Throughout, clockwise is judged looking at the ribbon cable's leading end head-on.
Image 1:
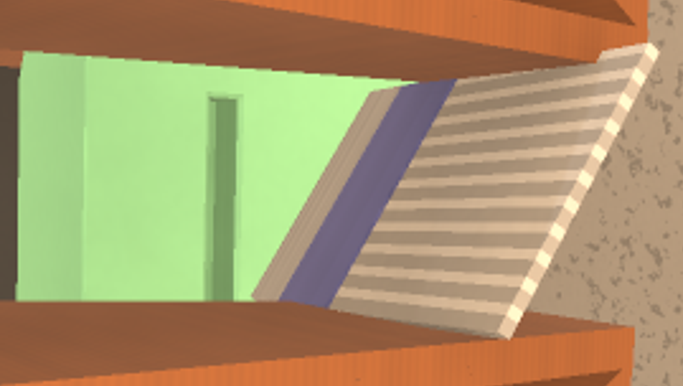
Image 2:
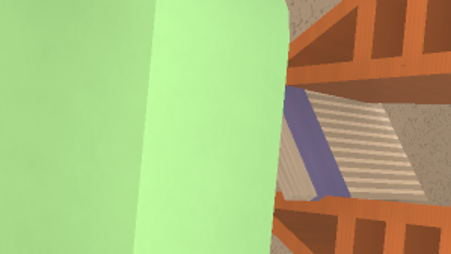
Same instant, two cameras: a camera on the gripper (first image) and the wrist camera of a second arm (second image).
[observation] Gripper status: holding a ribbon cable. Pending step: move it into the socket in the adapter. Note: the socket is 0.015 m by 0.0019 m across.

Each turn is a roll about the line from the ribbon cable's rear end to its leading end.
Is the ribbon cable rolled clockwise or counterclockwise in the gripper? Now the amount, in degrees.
counterclockwise, 31 deg
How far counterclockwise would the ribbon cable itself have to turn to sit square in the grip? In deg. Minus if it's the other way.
-31
